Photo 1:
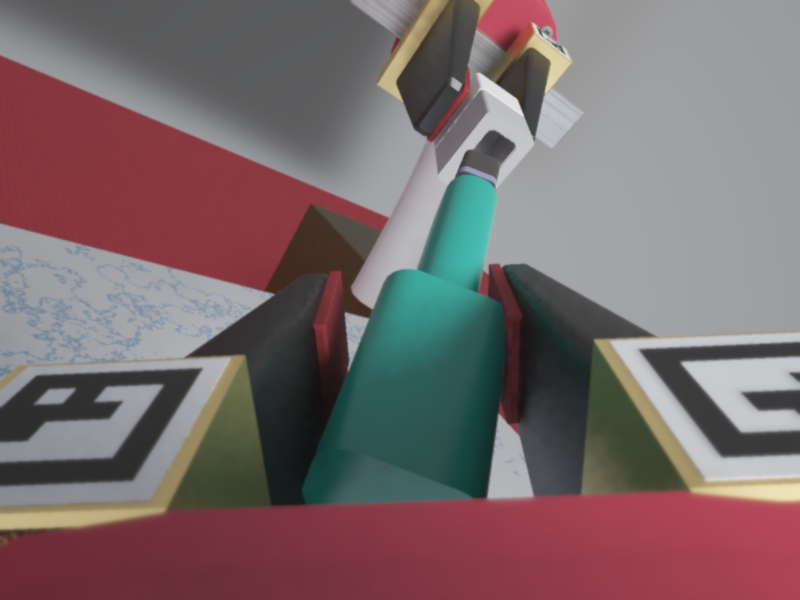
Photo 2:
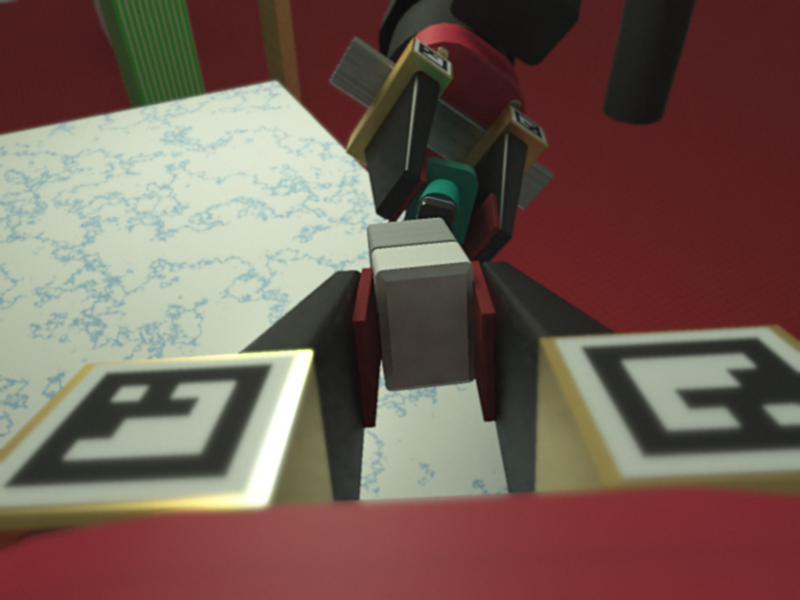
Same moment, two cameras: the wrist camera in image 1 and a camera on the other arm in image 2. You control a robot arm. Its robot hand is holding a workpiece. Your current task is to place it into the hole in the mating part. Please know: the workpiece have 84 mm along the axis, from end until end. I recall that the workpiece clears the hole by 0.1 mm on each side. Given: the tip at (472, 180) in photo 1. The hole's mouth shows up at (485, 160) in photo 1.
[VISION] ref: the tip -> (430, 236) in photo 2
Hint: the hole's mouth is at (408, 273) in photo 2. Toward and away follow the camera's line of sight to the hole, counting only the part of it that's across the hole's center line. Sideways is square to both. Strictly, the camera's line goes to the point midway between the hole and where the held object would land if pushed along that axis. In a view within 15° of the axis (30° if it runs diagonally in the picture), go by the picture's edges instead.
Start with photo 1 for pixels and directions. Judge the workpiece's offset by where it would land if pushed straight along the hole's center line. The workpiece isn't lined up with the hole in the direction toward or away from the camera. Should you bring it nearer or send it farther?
Farther
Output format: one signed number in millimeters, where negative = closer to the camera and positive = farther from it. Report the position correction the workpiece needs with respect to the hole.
6.3
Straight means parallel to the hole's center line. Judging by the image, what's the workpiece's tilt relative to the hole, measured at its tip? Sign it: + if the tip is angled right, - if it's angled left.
12.9°
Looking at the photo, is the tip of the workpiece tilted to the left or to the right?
To the right.
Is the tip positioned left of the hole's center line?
Yes
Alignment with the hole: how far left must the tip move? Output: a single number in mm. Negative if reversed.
-3.8
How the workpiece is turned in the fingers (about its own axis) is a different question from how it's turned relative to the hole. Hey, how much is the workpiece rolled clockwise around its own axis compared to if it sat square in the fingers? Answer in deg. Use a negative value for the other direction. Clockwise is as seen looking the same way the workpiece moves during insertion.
20.0
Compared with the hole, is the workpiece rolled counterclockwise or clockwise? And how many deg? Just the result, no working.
Counterclockwise, 16.8°
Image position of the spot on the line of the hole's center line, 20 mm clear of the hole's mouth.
(495, 202)
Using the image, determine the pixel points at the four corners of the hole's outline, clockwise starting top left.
(490, 128), (517, 146), (479, 190), (453, 174)
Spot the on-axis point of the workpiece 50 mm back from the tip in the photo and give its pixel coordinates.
(431, 332)
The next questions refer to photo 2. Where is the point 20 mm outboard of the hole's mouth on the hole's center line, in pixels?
(398, 242)
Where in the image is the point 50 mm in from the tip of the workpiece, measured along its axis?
(439, 208)
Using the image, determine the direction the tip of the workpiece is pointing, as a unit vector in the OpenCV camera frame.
[-0.10, 0.27, -0.96]
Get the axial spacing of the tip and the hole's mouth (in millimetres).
18.9 mm
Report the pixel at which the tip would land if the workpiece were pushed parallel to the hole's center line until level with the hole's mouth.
(444, 264)
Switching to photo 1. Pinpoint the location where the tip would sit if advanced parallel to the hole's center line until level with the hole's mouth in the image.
(465, 142)
